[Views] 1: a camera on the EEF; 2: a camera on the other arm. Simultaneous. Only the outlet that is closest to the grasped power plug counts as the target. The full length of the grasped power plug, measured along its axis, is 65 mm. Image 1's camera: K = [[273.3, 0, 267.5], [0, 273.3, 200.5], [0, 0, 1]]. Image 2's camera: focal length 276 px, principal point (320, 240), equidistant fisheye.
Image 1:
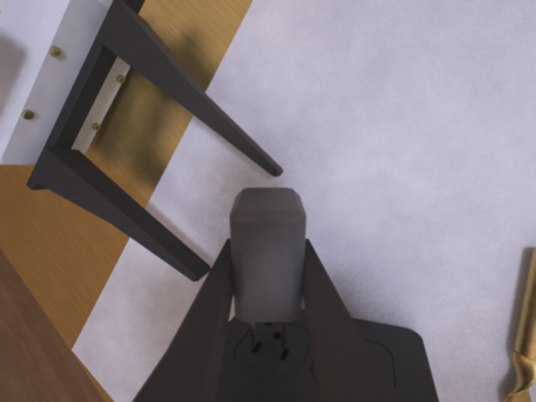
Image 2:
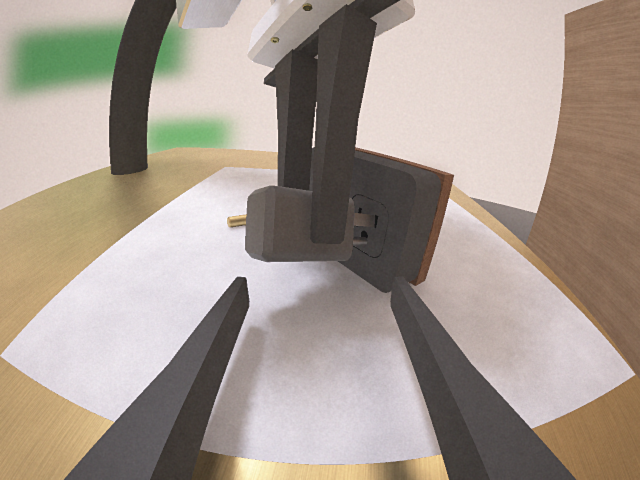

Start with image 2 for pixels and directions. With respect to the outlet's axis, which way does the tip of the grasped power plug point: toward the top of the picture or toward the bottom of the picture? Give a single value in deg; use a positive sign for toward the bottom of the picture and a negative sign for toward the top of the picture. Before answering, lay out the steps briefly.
Tip at (365, 230)
50 mm back along its center line: (284, 225)
If it were straight, that would be at (286, 249)
The difference has a component of 24.1 px toward the top of the picture
At about 2.26 px/mm, that's 24.1 / 2.26 = 10.7 mm
Its tail end leans asin(10.7 / 50) = 12° that way, so its tip points toward the bottom of the picture
=> 12
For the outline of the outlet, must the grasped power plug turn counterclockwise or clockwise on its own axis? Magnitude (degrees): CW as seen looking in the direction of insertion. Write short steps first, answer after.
Across its tip, its midline runs from (364, 245) to (366, 215)
Matched to the outlet, that would run from (361, 244) to (369, 216)
So it's rolled about 21° counterclockwise
=> Clockwise, 21°
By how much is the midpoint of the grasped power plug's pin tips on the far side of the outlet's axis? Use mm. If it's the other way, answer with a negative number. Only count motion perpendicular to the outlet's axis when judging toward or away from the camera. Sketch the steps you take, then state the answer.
Image 2: tip at (365, 230), outlet at (365, 225)
Image 1: tip at (268, 332), outlet at (274, 343)
Let g be the gap along the axis, d the offset away from image 2's camera, and s the offset downward in image 2
s ≈ 2.5 mm
In image 2 it looks 0.8 mm out along the axis: 0.7 g + 0.71 d - 0.01 s = 0.8
In image 1 it looks -3.0 mm across the axis (right is positive): 0.98 d - 0.19 s = -3.0
Solving: g = 3.8 mm, d = -2.6 mm
=> -2.6
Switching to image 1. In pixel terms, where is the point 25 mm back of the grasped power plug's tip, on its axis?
(268, 287)
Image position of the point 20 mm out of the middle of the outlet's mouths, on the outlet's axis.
(274, 301)
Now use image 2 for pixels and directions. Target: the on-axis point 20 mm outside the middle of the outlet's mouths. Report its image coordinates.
(339, 231)
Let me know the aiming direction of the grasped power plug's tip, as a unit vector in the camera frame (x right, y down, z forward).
[0.81, 0.03, 0.58]
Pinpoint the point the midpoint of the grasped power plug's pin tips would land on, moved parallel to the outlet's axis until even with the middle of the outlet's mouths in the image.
(370, 229)
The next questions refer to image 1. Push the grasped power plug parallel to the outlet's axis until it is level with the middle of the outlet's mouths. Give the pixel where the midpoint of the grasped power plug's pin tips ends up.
(268, 340)
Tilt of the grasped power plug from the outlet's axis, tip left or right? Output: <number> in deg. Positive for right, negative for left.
-1
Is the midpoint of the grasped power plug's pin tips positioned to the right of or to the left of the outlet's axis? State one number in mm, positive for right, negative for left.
-3.0
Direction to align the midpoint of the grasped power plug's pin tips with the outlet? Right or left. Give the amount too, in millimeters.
Right, 3.0 mm
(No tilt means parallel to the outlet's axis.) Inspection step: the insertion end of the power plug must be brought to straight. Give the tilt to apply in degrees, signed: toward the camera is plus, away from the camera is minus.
12°
